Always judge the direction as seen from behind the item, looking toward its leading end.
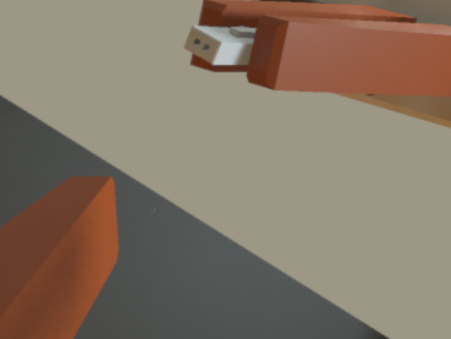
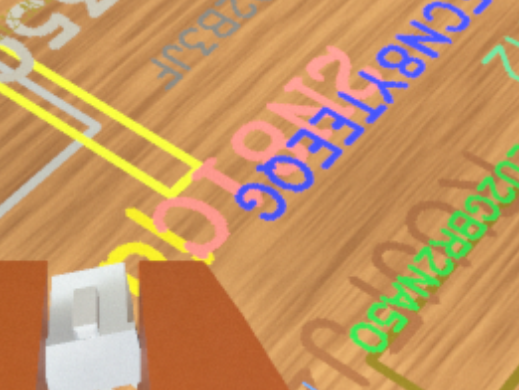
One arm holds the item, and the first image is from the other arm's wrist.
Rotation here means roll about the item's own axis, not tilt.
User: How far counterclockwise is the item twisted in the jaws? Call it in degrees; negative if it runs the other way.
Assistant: +12
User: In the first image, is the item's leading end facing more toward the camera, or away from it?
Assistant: toward
